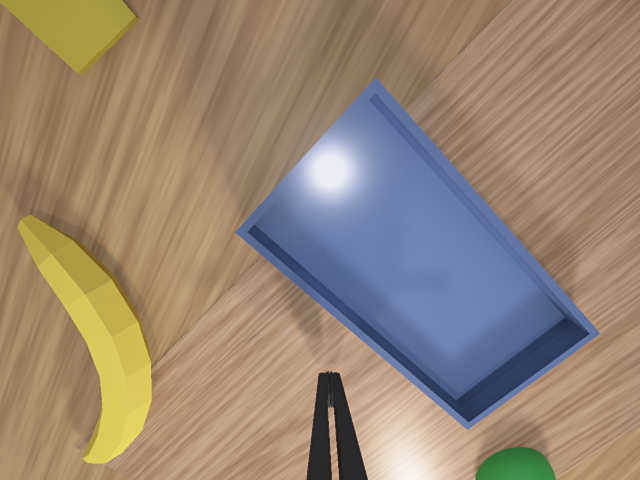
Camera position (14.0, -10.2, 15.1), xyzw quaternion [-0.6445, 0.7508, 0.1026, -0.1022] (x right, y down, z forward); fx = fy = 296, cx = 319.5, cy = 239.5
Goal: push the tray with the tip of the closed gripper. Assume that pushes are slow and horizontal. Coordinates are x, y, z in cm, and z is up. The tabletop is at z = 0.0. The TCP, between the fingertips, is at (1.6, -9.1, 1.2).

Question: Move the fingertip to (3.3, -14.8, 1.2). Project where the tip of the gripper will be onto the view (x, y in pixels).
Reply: (427, 339)

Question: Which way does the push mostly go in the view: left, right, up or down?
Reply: right

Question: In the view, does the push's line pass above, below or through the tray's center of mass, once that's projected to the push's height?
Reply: Below it

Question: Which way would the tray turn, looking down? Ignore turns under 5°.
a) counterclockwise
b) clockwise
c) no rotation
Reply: a

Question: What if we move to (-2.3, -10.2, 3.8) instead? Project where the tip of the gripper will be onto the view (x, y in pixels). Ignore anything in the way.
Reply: (362, 473)

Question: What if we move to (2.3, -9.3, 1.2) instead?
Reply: (330, 367)

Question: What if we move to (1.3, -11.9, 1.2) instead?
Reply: (377, 376)

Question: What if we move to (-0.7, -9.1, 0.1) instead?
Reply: (333, 395)

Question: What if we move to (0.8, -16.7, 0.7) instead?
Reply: (458, 365)
